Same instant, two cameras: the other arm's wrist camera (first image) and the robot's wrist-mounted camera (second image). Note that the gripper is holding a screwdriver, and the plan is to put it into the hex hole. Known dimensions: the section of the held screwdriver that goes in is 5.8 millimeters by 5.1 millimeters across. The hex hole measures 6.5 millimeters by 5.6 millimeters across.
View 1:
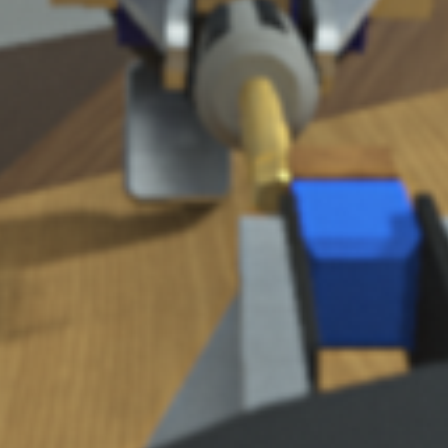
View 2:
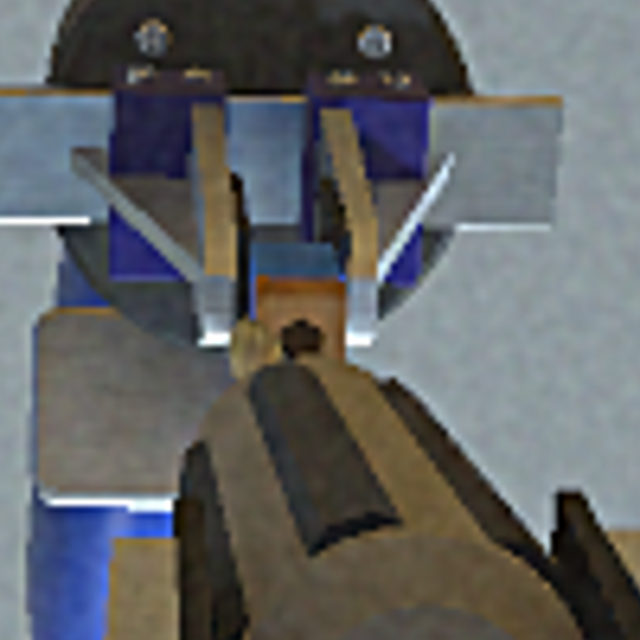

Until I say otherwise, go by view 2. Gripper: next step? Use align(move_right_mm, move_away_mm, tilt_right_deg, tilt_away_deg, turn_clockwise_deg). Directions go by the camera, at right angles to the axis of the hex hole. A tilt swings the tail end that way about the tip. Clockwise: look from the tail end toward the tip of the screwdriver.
align(5.9, 2.0, -3, 10, 12)
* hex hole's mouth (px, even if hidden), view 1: (336, 197)
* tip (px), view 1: (276, 199)
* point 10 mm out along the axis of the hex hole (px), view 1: (328, 163)
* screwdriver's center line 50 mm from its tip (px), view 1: (261, 121)
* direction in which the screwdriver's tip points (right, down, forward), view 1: [-0.01, 0.28, -0.96]
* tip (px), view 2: (248, 341)
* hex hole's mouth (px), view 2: (300, 344)
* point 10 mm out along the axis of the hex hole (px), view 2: (307, 372)
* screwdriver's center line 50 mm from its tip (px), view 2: (282, 416)
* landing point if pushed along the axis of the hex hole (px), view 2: (248, 338)
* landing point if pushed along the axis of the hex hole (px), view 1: (277, 203)
